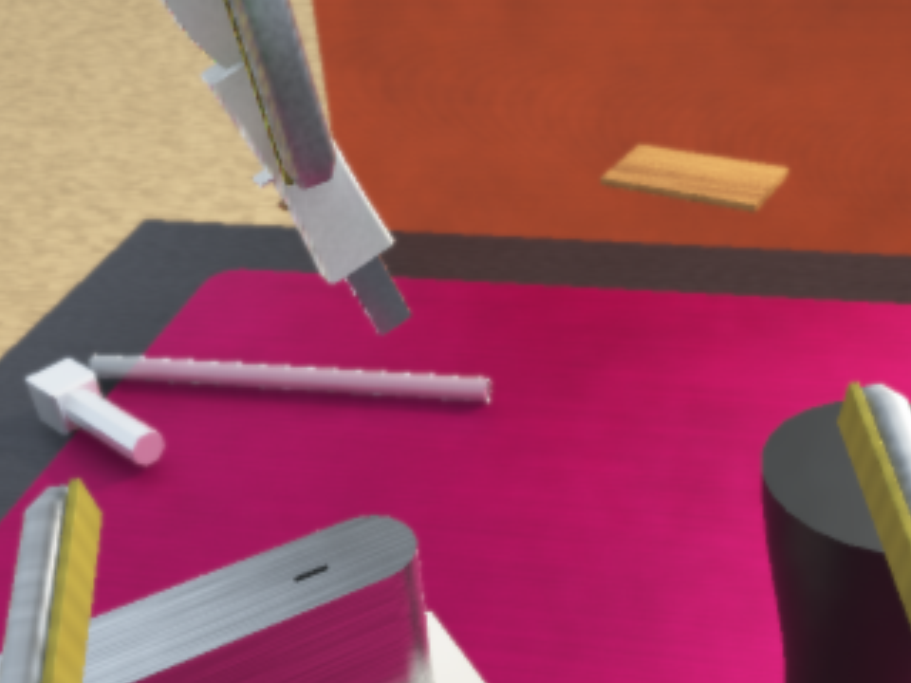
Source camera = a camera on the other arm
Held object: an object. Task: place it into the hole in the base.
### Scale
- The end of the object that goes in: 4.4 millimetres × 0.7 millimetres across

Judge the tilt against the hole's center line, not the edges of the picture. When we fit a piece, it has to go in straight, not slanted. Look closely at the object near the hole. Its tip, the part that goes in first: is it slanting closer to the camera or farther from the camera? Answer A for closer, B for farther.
B
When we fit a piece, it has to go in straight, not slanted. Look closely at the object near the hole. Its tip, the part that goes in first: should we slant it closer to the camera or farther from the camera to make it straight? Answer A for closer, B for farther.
A
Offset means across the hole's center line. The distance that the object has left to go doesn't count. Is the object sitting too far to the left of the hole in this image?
No
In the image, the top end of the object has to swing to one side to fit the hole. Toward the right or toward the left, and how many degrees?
Toward the right, 19°
